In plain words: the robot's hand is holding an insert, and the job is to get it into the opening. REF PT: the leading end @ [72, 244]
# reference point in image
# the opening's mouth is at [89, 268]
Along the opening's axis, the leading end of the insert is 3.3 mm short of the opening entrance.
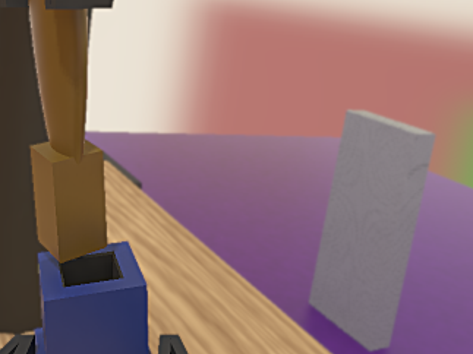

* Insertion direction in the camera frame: [0.00, 0.97, 0.22]
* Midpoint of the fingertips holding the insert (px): [52, 7]
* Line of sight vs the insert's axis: 60 degrees
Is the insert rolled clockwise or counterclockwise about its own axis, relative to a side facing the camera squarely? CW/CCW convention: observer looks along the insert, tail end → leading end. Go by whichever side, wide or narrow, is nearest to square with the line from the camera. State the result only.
Counterclockwise
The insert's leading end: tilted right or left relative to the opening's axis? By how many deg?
Right, 1 degree
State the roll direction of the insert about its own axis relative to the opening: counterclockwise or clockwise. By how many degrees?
Counterclockwise, 19 degrees
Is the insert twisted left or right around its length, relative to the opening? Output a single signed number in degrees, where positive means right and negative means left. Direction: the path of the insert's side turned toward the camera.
19
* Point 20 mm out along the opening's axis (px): [84, 154]
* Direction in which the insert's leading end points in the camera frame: [0.00, 0.96, 0.29]
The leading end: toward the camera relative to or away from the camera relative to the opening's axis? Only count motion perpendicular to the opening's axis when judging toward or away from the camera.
Away
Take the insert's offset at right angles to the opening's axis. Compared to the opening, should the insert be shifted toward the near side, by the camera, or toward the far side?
Toward the near side, 2.5 mm.
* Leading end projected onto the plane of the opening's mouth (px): [73, 262]
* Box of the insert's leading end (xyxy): [40, 227, 106, 263]
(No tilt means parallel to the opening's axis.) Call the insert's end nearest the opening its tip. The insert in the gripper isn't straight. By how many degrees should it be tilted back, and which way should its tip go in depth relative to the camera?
4°, tip toward the camera
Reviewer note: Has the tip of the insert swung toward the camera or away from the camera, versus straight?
The tip has swung 4° away from the camera.
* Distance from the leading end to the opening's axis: 3.6 mm
